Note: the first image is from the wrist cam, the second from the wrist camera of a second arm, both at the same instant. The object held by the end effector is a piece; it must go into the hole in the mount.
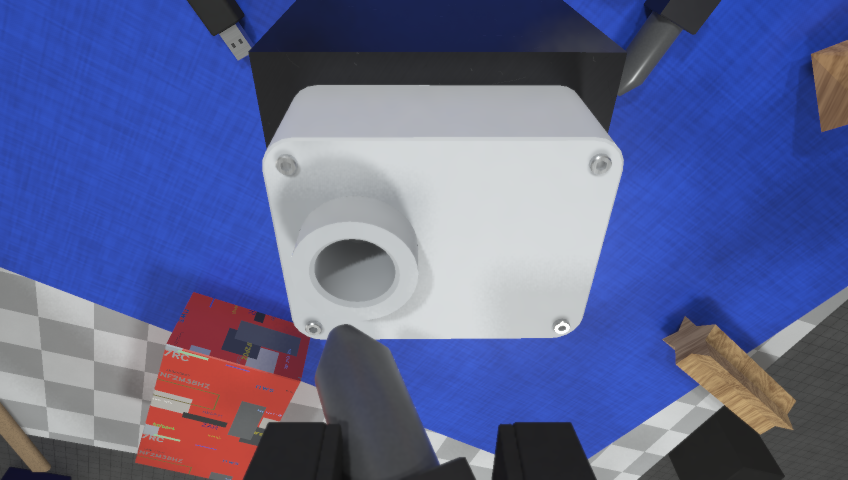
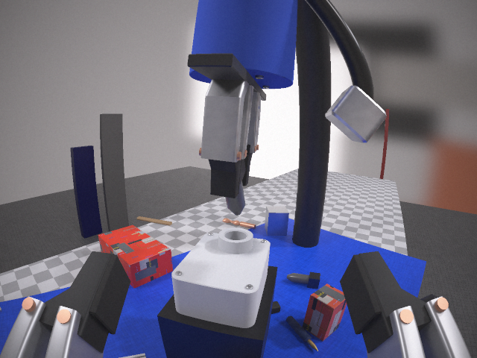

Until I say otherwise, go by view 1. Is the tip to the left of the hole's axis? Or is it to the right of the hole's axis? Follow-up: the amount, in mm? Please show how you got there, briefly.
Tip at (341, 334), hole at (354, 274)
Gap along the axis ≈ 18.0 mm
Pushed straight in, it lands at (351, 272)
Its miss has a component of 3.9 px left
Scale that way ≈ 4.72 px/mm
Offset = 3.9 / 4.72 = 0.8 mm
Final answer: 0.8 mm left
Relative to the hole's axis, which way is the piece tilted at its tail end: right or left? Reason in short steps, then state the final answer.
Tip at (341, 334)
20 mm back along its center line: (375, 428)
If it were straight, that would be at (327, 430)
The difference has a component of 48.1 px right
At about 6.51 px/mm, that's 48.1 / 6.51 = 7.4 mm
Its tail end leans asin(7.4 / 20) = 22° that way, so its tip points left
Final answer: right
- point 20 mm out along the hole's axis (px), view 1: (344, 345)
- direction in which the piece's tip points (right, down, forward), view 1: [-0.37, -0.61, 0.70]
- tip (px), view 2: (237, 213)
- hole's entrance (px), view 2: (235, 234)
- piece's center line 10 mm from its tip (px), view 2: (235, 203)
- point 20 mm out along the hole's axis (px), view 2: (236, 210)
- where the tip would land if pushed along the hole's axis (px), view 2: (236, 234)
